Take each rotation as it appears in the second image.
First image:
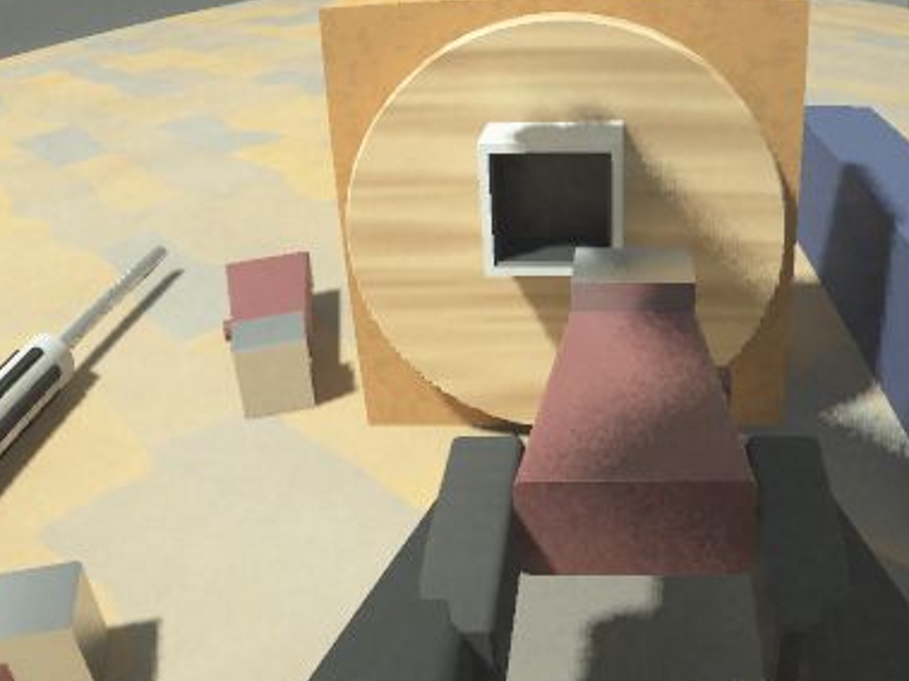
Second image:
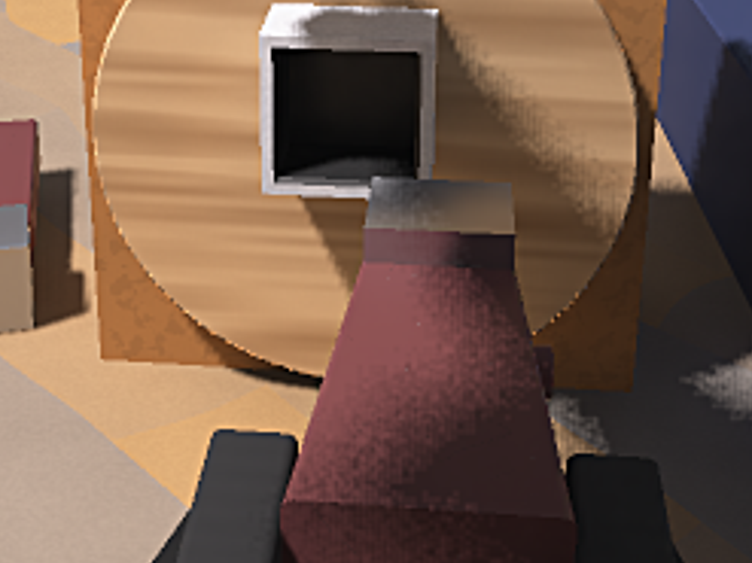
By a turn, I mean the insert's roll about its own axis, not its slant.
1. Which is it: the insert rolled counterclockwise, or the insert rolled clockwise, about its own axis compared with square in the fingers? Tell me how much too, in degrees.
0°

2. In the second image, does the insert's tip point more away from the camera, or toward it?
away

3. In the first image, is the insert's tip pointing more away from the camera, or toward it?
away
